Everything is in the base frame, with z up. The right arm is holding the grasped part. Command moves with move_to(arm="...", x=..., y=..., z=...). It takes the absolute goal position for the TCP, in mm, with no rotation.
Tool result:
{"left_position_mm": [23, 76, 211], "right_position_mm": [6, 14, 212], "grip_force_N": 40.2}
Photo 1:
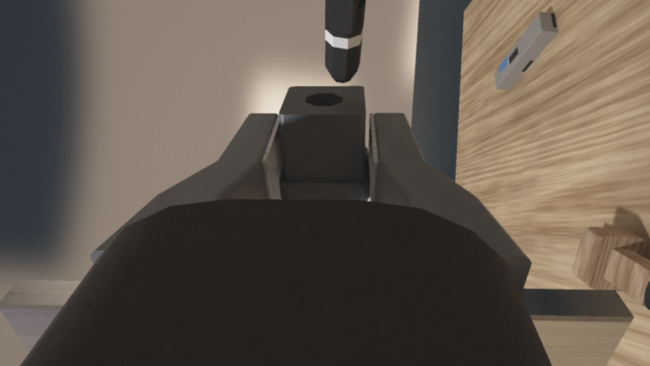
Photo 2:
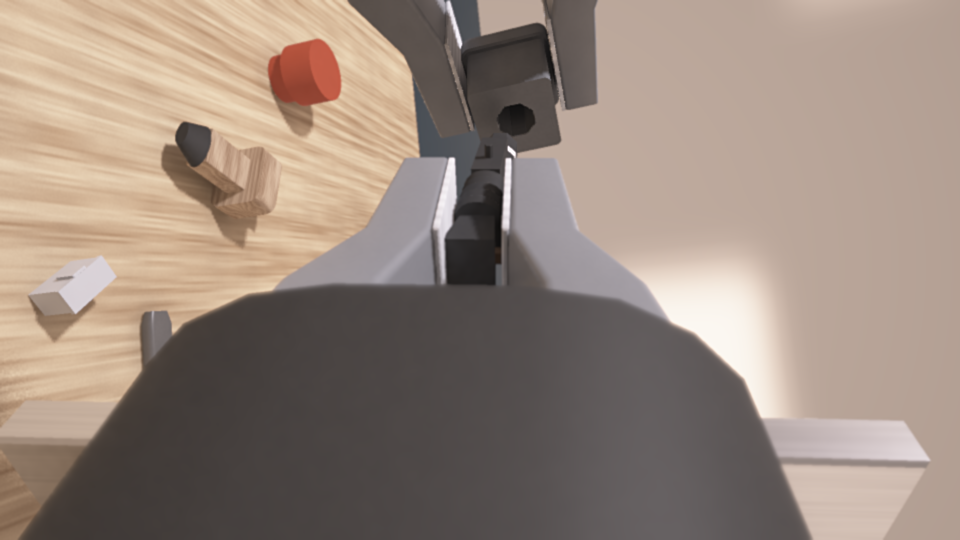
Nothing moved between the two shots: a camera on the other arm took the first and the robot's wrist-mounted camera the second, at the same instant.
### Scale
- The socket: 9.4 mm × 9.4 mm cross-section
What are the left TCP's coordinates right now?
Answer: [23, 76, 211]
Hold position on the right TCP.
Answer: move_to(arm="right", x=6, y=14, z=212)
